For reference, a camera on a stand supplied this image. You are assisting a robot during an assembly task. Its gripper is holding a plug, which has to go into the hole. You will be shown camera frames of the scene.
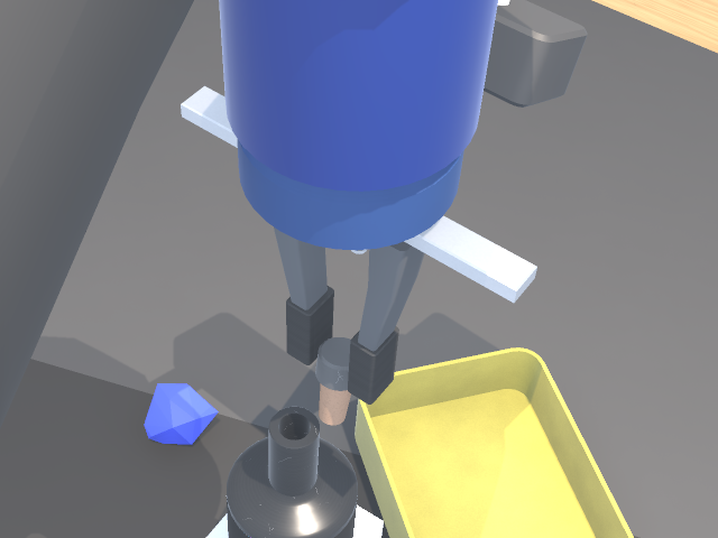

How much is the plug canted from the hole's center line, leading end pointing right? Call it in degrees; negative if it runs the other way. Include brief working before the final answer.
Leading end at [332, 415]
30 mm back along its center line: [340, 357]
If it were straight, that would be at [335, 364]
The difference has a component of 4.7 px right
At about 2.88 px/mm, that's 4.7 / 2.88 = 1.6 mm
Its top leans asin(1.6 / 30) = 3° that way, so its leading end points left
Final answer: -3

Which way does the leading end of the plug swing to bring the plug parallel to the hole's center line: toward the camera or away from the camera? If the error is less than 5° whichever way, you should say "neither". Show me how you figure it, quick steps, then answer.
Leading end at [332, 415]
30 mm back along its center line: [340, 357]
If it were straight, that would be at [335, 364]
The difference has a component of 7.7 px away from the camera
At about 2.28 px/mm, that's 7.7 / 2.28 = 3.4 mm
Its top leans asin(3.4 / 30) = 7° that way, so its leading end points toward the camera
Final answer: away

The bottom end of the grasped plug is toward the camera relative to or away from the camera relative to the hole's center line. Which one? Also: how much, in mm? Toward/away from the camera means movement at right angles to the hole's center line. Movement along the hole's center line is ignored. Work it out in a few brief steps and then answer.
Leading end at [332, 415], hole at [294, 426]
Gap along the axis ≈ 6.1 mm
Pushed straight in, it lands at [331, 424]
Its miss has a component of 3.8 px away from the camera
Scale that way ≈ 2.25 px/mm
Offset = 3.8 / 2.25 = 1.7 mm
Final answer: away, 1.7 mm

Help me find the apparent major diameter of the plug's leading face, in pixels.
27 px

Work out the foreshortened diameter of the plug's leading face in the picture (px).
20 px

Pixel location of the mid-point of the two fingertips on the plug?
[339, 365]

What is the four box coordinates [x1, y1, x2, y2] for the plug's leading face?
[318, 404, 345, 425]

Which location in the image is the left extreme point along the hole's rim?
[278, 425]

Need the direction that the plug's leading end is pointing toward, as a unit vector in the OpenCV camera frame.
[-0.12, 0.75, 0.65]

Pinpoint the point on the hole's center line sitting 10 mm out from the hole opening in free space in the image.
[295, 410]

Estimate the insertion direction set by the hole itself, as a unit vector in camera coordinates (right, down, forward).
[-0.06, 0.67, 0.74]

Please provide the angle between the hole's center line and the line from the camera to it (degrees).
35°
